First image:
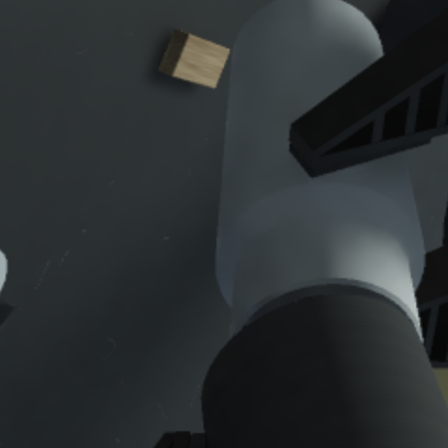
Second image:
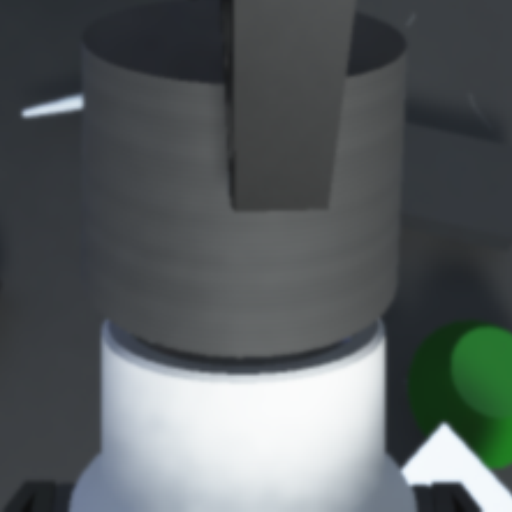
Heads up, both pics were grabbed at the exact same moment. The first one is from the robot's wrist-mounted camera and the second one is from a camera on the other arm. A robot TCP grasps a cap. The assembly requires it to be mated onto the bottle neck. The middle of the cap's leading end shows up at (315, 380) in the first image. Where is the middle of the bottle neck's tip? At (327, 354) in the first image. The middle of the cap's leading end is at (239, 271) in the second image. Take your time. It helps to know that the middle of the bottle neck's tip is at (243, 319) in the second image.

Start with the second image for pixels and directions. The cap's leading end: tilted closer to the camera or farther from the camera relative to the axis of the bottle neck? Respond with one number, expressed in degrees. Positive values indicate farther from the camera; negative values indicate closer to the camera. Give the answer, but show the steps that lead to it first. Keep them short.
If it were straight, the cap would be seen about 72° from end-on
It's seen about 63° from end-on
Its back end leans 72 - 63 = 9° closer to the camera, so its leading end points farther from the camera
Final answer: +9

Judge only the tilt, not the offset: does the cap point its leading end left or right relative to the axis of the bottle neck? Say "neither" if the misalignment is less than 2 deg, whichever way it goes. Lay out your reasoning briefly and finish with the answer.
Leading end at (239, 271)
10 mm back along its center line: (241, 182)
If it were straight, that would be at (239, 177)
The difference has a component of 1.9 px right
At about 9.43 px/mm, that's 1.9 / 9.43 = 0.2 mm
Its back end leans asin(0.2 / 10) = 1° that way, so its leading end points left
Final answer: neither

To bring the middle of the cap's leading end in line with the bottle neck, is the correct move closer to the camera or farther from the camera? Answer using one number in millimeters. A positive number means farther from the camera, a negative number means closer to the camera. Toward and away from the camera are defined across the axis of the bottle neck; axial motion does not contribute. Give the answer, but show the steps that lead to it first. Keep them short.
The second image: leading end at (239, 271), bottle neck at (243, 319)
The first image: leading end at (315, 380), bottle neck at (327, 354)
Let g be the gap along the axis, d the offset away from the second image's camera, and s the offset to the right in the second image
s ≈ -0.4 mm
In the second image it looks 4.7 mm out along the axis: 0.94 g + 0.34 d = 4.7
In the first image it looks -2.0 mm across the axis (right is positive): -0.99 d + 0.14 s = -2.0
Solving: g = 4.3 mm, d = 2.0 mm
Final answer: -2.0

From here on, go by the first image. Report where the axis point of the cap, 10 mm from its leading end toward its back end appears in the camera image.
(330, 441)

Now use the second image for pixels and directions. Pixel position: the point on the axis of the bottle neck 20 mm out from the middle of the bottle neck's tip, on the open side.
(243, 127)

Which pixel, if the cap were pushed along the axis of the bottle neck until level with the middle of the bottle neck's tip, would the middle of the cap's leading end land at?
(239, 312)

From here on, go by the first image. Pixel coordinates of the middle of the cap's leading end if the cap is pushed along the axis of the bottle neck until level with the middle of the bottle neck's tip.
(313, 355)

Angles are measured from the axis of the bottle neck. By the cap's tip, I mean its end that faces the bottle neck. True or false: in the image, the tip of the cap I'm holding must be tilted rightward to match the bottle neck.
True

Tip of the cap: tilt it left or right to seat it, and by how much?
Right by 9°
